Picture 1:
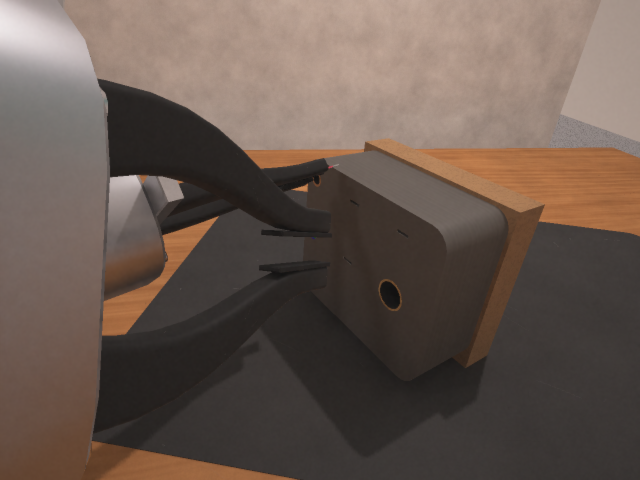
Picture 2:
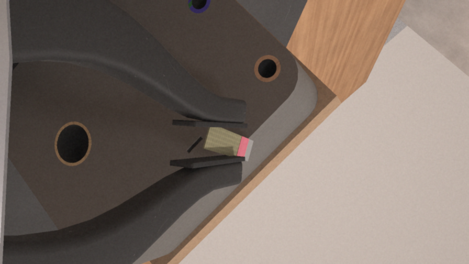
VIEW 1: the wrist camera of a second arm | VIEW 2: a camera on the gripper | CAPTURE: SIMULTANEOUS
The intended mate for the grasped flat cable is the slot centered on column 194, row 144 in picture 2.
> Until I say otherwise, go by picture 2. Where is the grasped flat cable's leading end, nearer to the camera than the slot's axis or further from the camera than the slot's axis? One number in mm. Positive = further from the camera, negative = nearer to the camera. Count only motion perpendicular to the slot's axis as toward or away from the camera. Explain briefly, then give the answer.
Picture 2: tip at [249, 150], slot at [194, 144]
Picture 1: tip at [335, 165], slot at [354, 203]
Let g be the gap along the axis, d the offset away from picture 2's camera, and s the offset downward in picture 2
s ≈ -0.8 mm
In picture 2 it looks -18.7 mm out along the axis: 0.41 g + 0.91 d + 0.01 s = -18.7
In picture 1 it looks 5.5 mm out along the axis: 0.8 g - 0.06 d - 0.6 s = 5.5
Solving: g = 4.6 mm, d = -22.6 mm
=> -22.6

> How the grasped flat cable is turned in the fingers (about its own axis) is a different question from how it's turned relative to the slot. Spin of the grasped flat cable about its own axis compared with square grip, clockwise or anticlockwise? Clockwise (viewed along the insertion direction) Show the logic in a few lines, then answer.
Across its tip, its midline runs from [246, 161] to [252, 140]
Square in the fingers, that would run from [248, 161] to [251, 140]
So it's rolled about 9° clockwise
=> Clockwise

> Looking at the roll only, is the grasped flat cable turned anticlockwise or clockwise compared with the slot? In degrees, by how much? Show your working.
Across its tip, its midline runs from [246, 161] to [252, 140]
Matched to the slot, that would run from [242, 158] to [257, 143]
So it's rolled about 31° anticlockwise
=> Anticlockwise, 31°

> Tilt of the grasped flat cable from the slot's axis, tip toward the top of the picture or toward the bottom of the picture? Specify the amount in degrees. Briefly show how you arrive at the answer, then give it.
Tip at [249, 150]
30 mm back along its center line: [209, 136]
If it were straight, that would be at [217, 145]
The difference has a component of 7.5 px toward the top of the picture
At about 3.67 px/mm, that's 7.5 / 3.67 = 2.0 mm
Its tail end leans asin(2.0 / 30) = 4° that way, so its tip points toward the bottom of the picture
=> Down, 4°

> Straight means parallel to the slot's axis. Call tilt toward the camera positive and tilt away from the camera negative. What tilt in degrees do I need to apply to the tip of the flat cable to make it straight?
-5°

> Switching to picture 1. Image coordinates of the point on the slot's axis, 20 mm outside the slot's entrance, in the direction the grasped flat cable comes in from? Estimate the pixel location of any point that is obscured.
[324, 210]

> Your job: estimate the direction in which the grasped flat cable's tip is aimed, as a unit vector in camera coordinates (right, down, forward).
[0.83, -0.32, 0.46]

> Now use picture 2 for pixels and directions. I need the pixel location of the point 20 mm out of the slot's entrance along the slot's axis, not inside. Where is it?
[168, 140]

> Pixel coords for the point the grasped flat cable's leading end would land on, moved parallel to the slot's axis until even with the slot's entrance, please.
[253, 151]

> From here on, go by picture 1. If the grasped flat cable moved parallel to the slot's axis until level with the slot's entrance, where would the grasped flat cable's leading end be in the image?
[342, 164]
